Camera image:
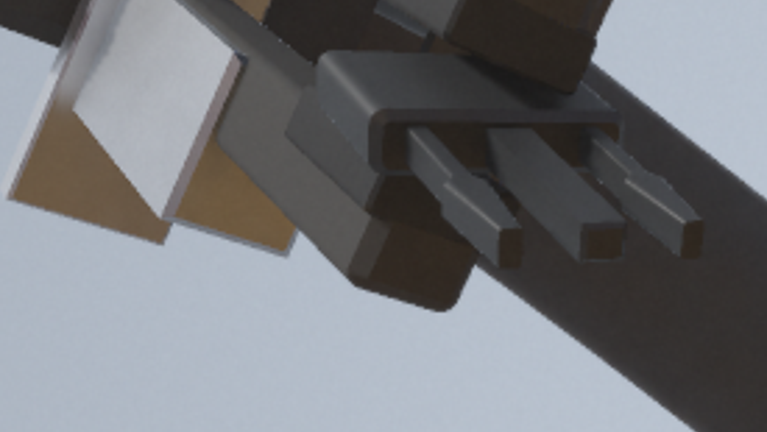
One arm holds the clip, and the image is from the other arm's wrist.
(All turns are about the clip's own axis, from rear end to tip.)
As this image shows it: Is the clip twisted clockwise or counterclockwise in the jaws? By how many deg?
Counterclockwise, 24 degrees

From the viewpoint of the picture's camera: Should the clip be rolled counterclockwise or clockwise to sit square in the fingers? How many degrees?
Clockwise, 24 degrees

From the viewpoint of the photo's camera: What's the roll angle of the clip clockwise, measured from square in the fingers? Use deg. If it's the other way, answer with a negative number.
-24
